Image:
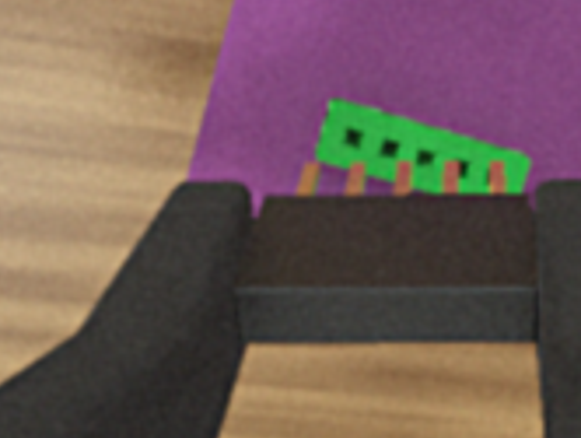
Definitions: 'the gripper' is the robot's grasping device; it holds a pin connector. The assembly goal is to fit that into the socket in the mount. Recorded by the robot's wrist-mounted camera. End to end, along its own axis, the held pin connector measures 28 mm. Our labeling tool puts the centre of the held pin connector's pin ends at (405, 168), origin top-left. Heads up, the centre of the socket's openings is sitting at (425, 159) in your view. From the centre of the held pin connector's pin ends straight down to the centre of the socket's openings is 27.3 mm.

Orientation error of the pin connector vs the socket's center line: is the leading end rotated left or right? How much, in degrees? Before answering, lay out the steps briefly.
Leading end at (405, 168)
20 mm back along its center line: (393, 265)
If it were straight, that would be at (426, 217)
The difference has a component of 33.8 px left
At about 10.71 px/mm, that's 33.8 / 10.71 = 3.2 mm
Its back end leans asin(3.2 / 20) = 9° that way, so its leading end points right
Answer: 9° right

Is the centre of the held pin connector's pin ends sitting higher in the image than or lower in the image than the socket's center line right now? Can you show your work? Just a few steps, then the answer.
Leading end at (405, 168), socket at (425, 159)
Gap along the axis ≈ 27.3 mm
Pushed straight in, it lands at (384, 122)
Its miss has a component of 38.6 px toward the top of the picture
Scale that way ≈ 7.24 px/mm
Offset = 38.6 / 7.24 = 5.3 mm
Answer: higher

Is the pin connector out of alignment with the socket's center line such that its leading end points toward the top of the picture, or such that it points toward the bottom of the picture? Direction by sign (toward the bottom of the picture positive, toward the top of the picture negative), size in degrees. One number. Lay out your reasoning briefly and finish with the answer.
Leading end at (405, 168)
20 mm back along its center line: (393, 265)
If it were straight, that would be at (426, 217)
The difference has a component of 49.5 px toward the bottom of the picture
At about 10.25 px/mm, that's 49.5 / 10.25 = 4.8 mm
Its back end leans asin(4.8 / 20) = 14° that way, so its leading end points toward the top of the picture
Answer: -14

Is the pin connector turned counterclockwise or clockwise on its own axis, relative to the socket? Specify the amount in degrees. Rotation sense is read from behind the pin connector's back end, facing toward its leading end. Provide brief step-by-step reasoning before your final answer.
Across its leading end, its midline runs from (305, 168) to (504, 167)
Matched to the socket, that would run from (308, 138) to (497, 197)
So it's rolled about 20° counterclockwise
Answer: 20° counterclockwise

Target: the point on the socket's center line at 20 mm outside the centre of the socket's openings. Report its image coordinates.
(445, 196)

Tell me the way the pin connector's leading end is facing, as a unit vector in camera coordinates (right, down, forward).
[-0.01, -0.51, 0.86]

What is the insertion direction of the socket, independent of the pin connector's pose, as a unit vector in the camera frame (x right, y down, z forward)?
[-0.17, -0.29, 0.94]

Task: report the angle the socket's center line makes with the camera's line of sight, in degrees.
14
